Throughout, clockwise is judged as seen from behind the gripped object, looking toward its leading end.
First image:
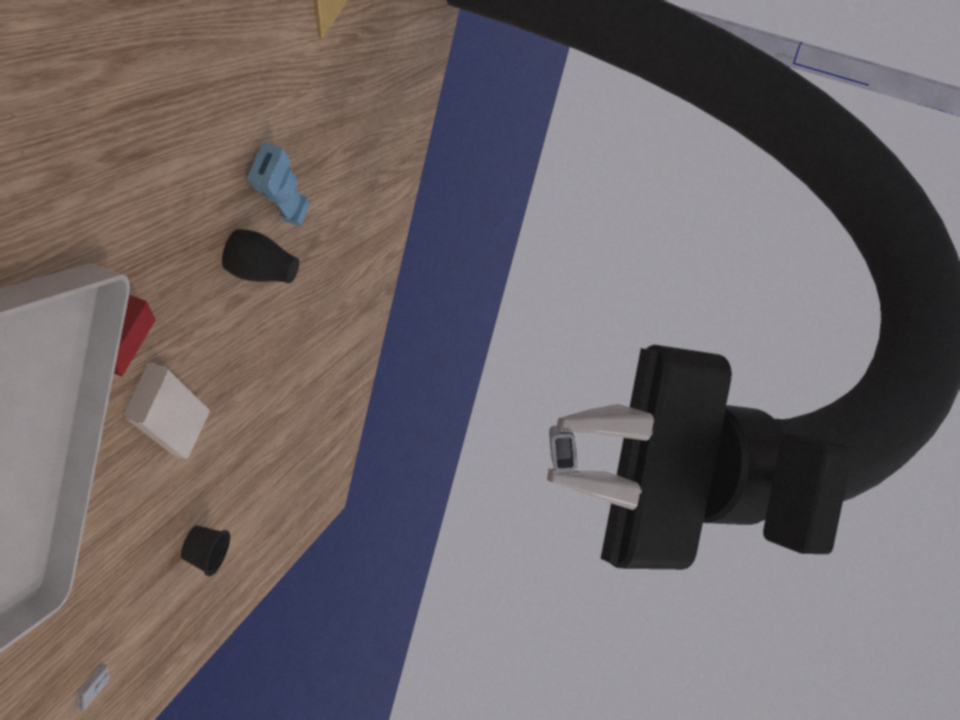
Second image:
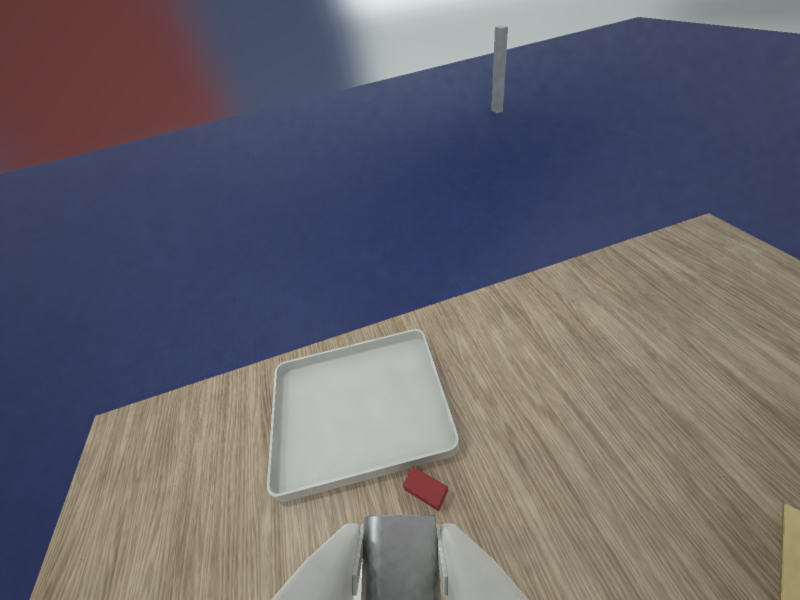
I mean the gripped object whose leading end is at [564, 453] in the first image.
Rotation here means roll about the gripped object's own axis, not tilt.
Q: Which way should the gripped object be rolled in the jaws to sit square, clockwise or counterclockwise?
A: counterclockwise
